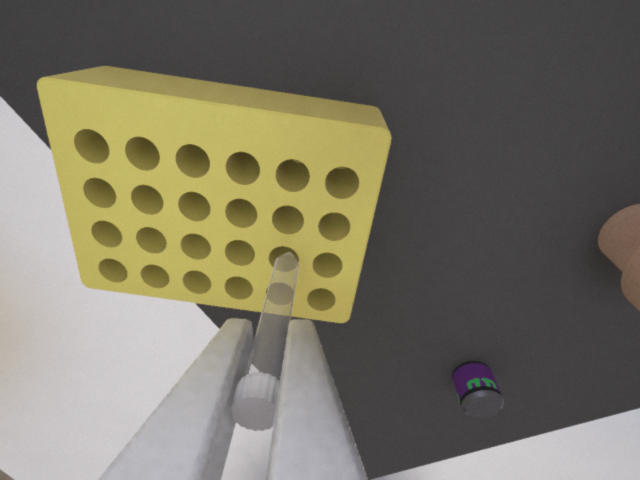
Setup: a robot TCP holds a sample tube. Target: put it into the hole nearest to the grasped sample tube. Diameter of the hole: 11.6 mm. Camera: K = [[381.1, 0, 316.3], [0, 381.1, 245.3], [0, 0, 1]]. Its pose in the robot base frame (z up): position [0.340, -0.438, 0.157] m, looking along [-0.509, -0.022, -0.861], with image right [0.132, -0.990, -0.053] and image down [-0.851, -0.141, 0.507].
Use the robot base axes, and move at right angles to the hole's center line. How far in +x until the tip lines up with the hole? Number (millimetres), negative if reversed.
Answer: -3.4
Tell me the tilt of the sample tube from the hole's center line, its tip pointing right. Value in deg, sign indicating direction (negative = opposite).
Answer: 0
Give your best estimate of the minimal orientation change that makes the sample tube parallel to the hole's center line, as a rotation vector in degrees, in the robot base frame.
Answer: [-1, -3, 0]
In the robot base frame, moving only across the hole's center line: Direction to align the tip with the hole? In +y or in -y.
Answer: +y
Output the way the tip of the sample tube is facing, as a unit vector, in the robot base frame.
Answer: [-0.05, 0.01, -1.00]
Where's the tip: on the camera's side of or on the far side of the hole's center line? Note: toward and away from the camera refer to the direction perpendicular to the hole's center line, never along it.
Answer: Camera's side
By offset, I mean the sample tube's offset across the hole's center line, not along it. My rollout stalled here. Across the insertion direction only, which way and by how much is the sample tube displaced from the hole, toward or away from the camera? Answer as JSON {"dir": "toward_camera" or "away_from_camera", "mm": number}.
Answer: {"dir": "toward_camera", "mm": 3.5}
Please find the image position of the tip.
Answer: (289, 254)
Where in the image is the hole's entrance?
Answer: (283, 259)
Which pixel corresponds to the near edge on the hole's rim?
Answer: (286, 246)
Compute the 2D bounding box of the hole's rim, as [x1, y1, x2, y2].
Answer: [268, 246, 298, 271]
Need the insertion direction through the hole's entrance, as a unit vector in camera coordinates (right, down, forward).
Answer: [0.05, -0.51, 0.86]
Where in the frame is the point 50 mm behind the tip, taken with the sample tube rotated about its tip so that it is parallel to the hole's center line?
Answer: (266, 355)
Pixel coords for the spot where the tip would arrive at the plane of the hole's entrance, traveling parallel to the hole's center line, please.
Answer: (289, 252)
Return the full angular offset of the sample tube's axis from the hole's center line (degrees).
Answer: 3 degrees
